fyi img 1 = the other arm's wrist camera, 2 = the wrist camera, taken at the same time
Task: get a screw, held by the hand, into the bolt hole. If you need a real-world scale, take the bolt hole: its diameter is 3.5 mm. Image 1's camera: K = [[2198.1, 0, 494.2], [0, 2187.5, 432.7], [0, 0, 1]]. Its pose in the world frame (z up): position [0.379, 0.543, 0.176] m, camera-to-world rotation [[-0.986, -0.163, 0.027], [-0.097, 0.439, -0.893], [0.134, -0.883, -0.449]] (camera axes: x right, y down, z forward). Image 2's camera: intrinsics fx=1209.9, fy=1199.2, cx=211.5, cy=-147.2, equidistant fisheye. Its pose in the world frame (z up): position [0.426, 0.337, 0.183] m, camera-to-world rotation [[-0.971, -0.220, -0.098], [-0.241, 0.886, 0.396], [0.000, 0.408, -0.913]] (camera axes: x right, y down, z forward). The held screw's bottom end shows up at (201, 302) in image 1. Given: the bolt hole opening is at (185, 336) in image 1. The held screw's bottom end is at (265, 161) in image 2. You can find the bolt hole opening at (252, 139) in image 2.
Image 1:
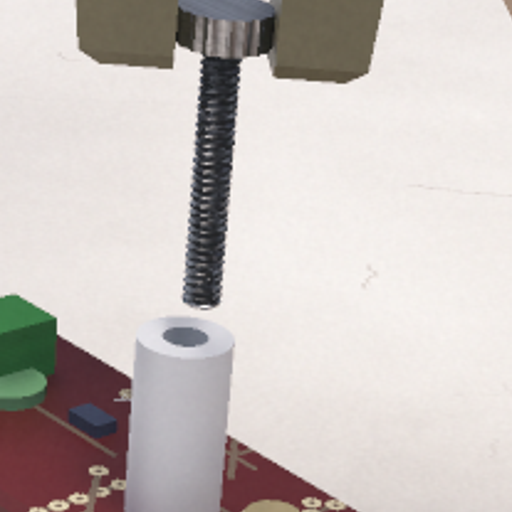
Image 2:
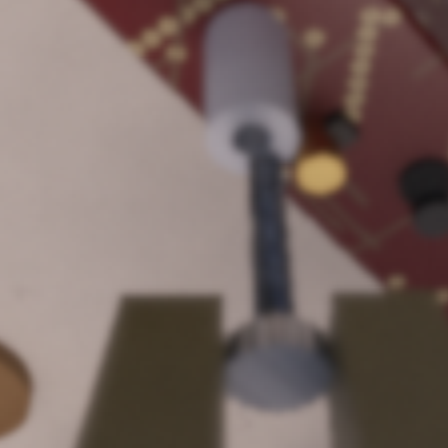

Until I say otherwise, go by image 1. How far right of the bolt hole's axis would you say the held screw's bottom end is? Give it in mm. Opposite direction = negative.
1
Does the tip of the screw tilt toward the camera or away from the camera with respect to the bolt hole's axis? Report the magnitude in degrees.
0°
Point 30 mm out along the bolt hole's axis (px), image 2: (264, 429)
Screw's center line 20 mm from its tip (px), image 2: (276, 346)
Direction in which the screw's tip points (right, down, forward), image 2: [0.00, -0.41, 0.91]
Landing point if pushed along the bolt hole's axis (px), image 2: (264, 139)
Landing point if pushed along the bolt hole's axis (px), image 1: (198, 337)
